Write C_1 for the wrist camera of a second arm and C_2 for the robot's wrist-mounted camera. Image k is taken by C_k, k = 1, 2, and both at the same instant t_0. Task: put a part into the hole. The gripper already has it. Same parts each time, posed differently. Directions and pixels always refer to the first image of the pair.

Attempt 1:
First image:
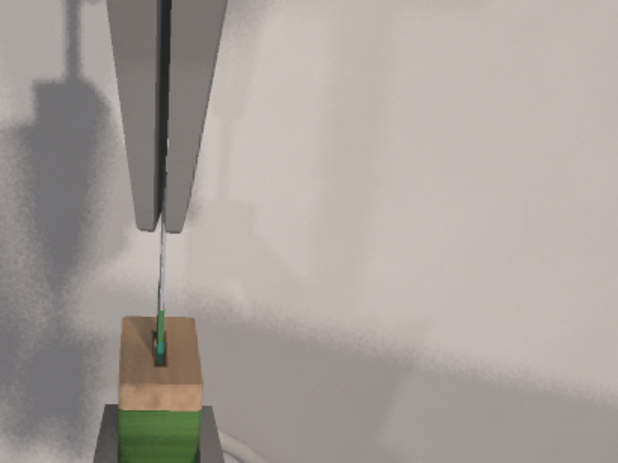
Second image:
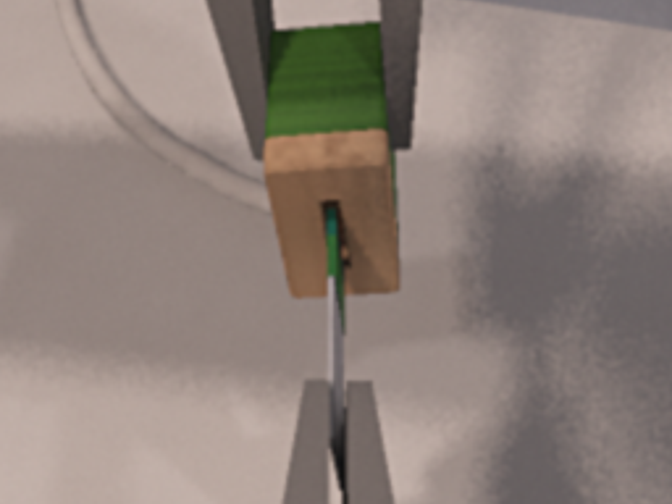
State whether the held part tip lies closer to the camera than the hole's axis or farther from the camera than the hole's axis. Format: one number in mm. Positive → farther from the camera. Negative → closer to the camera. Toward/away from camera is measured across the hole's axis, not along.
0.5
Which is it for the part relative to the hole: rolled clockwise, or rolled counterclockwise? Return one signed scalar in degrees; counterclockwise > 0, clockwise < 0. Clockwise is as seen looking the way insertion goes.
0
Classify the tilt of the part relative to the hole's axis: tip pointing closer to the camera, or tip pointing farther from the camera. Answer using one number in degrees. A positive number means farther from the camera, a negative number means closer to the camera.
0
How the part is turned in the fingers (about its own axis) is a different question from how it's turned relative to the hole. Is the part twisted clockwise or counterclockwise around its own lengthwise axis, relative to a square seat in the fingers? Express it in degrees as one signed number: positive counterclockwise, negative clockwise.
8
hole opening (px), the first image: [159, 347]

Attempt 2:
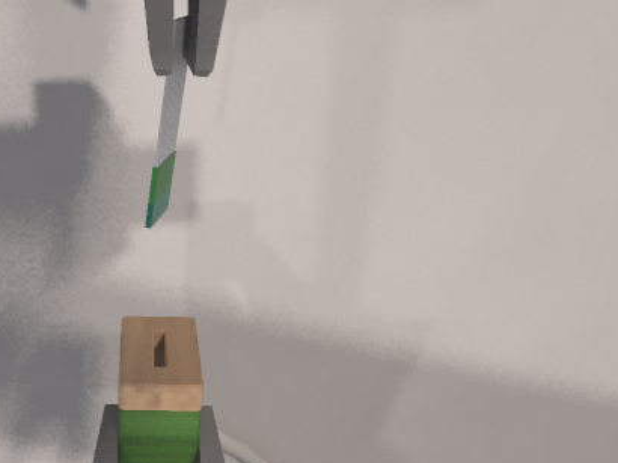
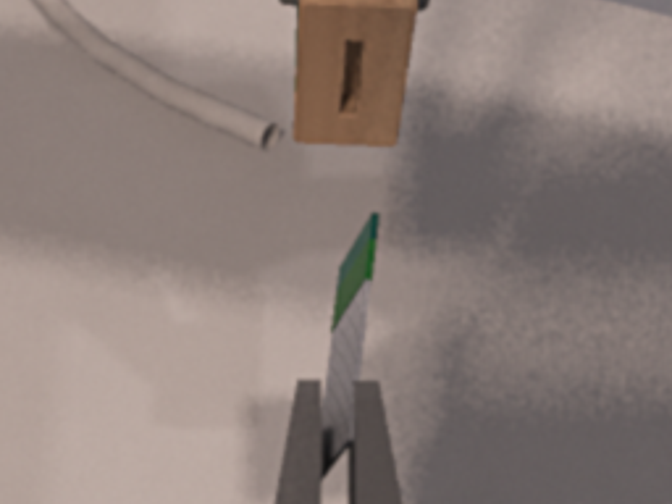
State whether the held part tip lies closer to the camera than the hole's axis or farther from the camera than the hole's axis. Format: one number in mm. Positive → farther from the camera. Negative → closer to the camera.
4.7
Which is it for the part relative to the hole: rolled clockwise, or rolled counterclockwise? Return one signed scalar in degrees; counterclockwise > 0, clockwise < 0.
-16
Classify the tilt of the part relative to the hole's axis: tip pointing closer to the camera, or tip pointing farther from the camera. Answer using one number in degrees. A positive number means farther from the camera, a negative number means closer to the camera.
0
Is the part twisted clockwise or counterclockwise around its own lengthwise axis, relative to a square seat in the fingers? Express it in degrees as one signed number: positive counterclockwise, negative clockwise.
-18
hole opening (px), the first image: [159, 347]

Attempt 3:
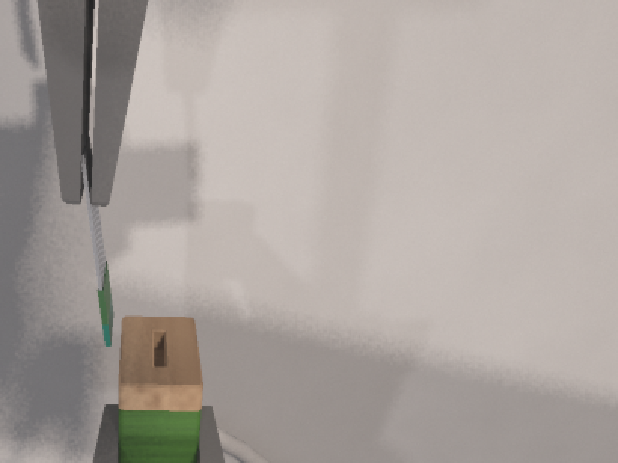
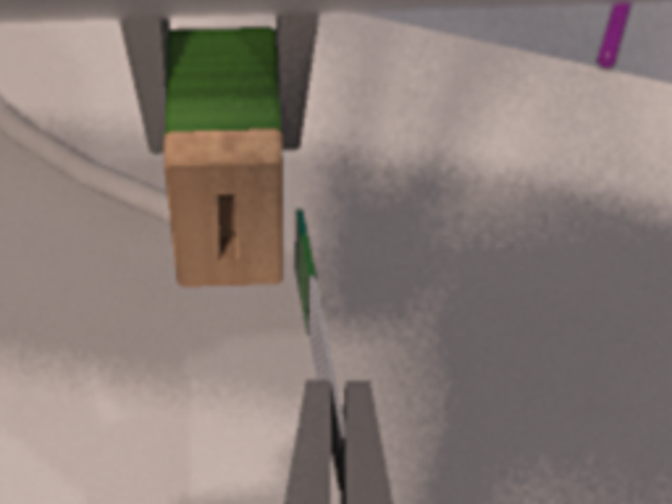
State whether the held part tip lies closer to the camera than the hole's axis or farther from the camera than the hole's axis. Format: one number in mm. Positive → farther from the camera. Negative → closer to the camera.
-5.6
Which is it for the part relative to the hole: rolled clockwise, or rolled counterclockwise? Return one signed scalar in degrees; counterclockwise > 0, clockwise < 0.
0
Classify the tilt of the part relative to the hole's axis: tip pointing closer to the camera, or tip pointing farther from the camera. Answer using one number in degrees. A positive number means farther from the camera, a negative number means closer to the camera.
-1
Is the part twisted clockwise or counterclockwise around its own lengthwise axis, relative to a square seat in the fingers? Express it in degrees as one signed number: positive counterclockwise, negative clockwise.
0
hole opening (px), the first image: [159, 347]

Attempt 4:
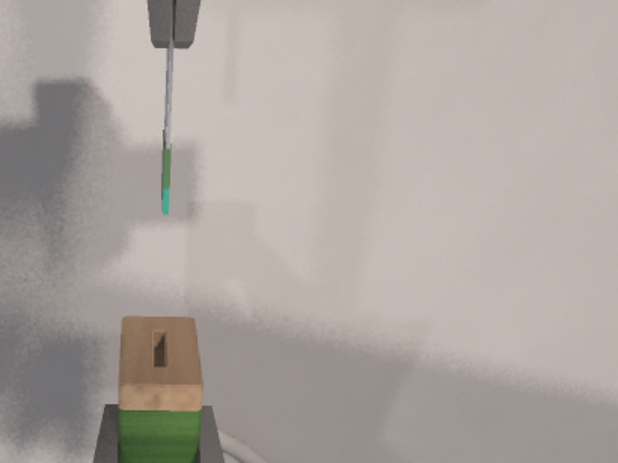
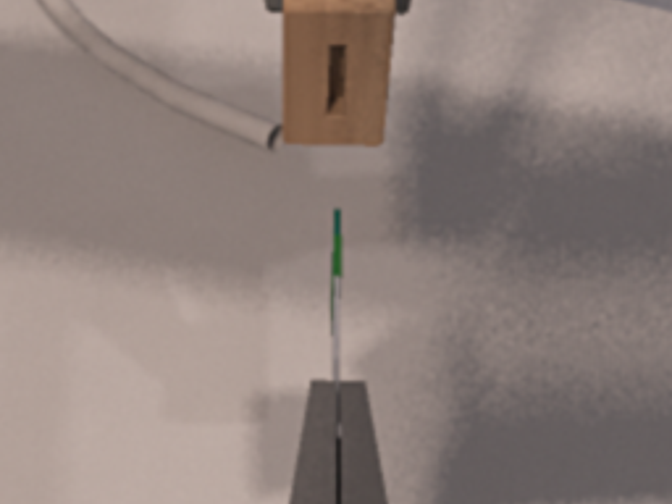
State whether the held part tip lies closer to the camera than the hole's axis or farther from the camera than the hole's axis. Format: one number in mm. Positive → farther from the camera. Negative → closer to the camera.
0.0
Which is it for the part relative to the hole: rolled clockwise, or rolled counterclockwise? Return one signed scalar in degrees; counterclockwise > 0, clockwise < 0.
0
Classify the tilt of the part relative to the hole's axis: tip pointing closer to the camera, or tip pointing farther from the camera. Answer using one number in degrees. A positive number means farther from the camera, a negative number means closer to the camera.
0
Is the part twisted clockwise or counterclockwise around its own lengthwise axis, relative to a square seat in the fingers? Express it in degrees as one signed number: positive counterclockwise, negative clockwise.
0
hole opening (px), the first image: [159, 347]

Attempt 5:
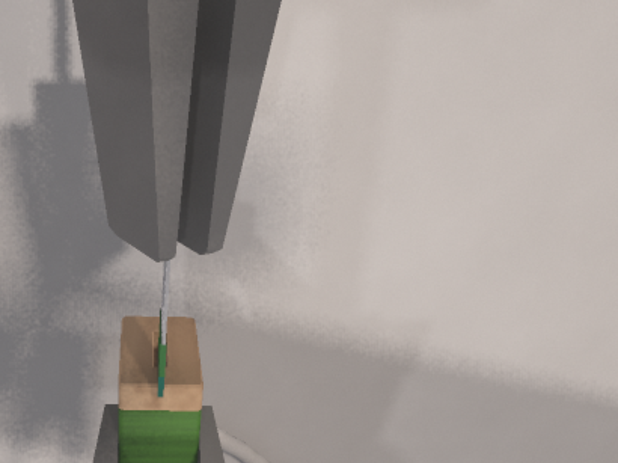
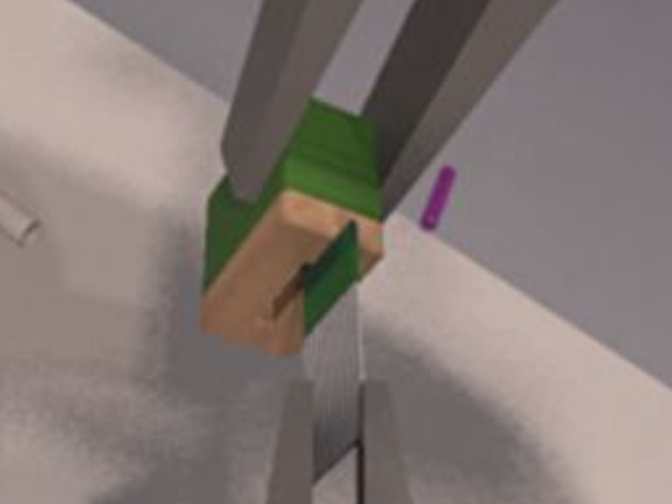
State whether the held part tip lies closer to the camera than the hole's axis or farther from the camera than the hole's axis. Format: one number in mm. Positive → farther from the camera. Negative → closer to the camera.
-10.3
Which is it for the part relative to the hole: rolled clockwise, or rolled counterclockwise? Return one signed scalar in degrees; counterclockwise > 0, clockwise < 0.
-1
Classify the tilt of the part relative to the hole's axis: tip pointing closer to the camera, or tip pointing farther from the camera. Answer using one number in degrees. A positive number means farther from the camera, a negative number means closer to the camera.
2
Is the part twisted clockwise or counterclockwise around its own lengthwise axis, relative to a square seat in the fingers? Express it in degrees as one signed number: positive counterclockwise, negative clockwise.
-28
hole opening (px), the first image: [159, 347]

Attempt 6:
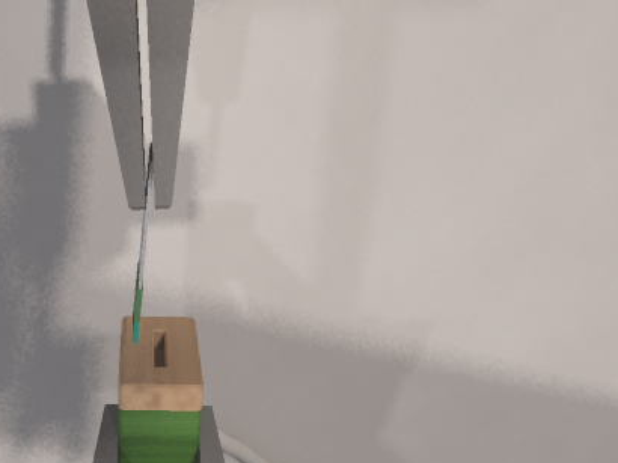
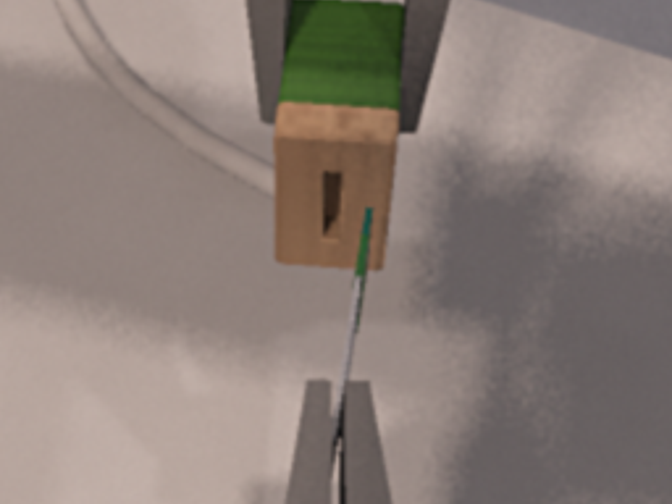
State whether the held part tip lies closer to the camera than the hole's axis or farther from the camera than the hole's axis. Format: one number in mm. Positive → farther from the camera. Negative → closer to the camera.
0.0
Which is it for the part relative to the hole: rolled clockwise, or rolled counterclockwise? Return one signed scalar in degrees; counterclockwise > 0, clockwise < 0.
0
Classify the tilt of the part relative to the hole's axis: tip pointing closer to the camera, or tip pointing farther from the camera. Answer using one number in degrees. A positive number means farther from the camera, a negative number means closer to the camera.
-1
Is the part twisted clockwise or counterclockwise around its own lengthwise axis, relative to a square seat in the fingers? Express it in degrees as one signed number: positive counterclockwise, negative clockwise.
0
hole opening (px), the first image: [159, 347]
